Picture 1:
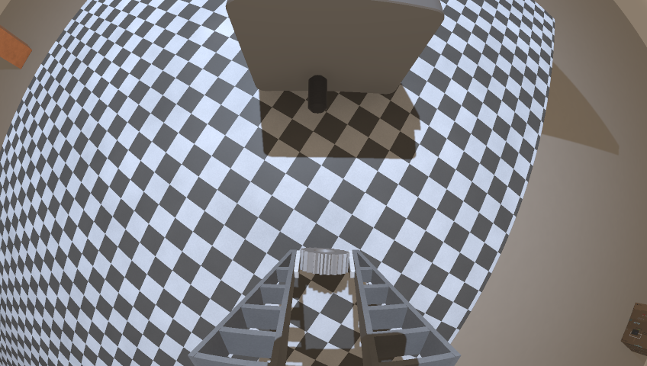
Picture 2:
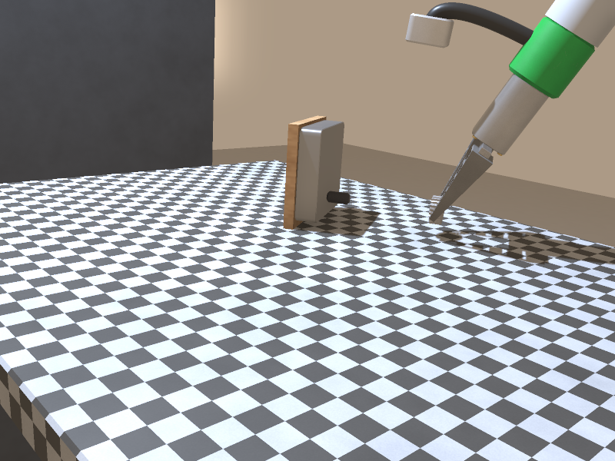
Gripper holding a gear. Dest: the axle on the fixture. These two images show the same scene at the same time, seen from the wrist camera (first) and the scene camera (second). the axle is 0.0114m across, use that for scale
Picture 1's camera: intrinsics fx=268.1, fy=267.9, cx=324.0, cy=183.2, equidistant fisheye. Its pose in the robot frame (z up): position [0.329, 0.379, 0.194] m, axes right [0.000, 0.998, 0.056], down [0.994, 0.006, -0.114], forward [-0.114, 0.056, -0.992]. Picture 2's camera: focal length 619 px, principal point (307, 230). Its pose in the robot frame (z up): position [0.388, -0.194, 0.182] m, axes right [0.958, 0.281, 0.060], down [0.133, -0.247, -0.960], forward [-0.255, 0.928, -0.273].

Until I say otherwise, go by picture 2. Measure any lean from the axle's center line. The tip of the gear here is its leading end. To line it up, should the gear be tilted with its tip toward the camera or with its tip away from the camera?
Tilt it 4° with its tip toward the camera.
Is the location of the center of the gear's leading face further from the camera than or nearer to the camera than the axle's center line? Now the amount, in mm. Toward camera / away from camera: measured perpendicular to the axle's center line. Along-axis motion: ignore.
4.6 mm further
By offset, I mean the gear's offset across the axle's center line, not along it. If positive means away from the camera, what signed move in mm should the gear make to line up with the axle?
-4.6 mm
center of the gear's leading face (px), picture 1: (325, 250)
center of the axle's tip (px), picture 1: (317, 111)
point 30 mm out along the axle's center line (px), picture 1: (317, 161)
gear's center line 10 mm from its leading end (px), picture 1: (323, 268)
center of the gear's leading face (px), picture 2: (431, 209)
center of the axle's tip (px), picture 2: (349, 199)
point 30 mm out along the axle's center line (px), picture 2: (379, 202)
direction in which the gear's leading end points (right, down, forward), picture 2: [-0.94, -0.15, 0.32]
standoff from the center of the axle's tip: 78.6 mm
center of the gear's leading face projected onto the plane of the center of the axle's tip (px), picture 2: (350, 199)
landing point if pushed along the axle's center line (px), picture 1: (325, 112)
